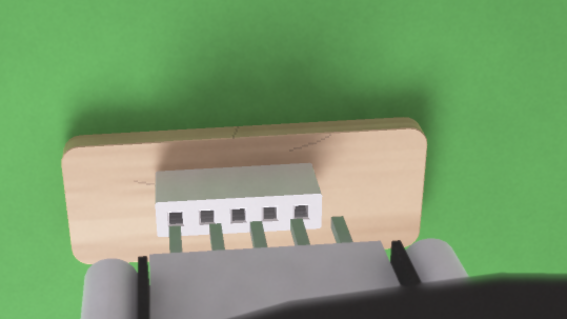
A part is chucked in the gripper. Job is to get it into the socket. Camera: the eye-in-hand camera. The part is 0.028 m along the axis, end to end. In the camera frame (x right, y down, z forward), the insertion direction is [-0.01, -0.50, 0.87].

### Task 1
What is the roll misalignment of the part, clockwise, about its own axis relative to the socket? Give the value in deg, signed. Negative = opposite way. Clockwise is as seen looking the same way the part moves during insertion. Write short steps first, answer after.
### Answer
Across its leading end, its midline runs from [168, 231] to [343, 221]
Matched to the socket, that would run from [168, 231] to [343, 221]
So it's rolled about 0°
So: 0
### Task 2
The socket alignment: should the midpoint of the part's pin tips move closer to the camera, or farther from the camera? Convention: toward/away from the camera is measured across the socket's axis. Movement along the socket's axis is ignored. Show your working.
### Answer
Leading end at [255, 226], socket at [238, 215]
Gap along the axis ≈ 31.0 mm
Pushed straight in, it lands at [237, 126]
Its miss has a component of 87.6 px closer to the camera
Scale that way ≈ 5.68 px/mm
Offset = 87.6 / 5.68 = 15.4 mm
So: farther
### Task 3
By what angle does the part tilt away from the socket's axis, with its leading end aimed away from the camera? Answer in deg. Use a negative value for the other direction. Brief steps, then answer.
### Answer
If it were straight, the part would be seen about 30° from end-on
It's seen about 29° from end-on
Its back end leans 30 - 29 = 1° closer to the camera, so its leading end points farther from the camera
So: 1
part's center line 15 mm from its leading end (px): [269, 290]
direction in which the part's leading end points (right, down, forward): [-0.02, -0.48, 0.88]
